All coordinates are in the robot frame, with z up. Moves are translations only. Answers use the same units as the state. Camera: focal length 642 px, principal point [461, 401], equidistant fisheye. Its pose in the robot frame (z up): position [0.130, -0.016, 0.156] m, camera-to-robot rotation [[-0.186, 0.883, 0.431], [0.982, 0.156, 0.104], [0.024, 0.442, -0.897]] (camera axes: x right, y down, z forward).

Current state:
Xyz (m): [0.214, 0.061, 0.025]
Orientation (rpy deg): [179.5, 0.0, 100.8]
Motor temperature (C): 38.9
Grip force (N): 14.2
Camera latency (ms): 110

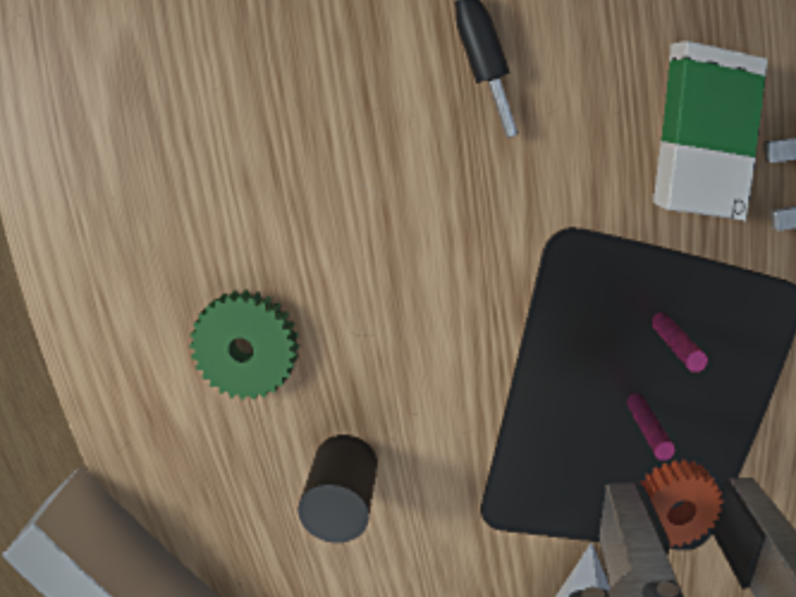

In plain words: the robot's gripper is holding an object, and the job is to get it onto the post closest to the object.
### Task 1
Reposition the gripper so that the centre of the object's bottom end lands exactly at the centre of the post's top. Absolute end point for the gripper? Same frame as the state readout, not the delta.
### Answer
[0.211, 0.064, 0.004]
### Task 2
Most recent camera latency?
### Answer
110 ms
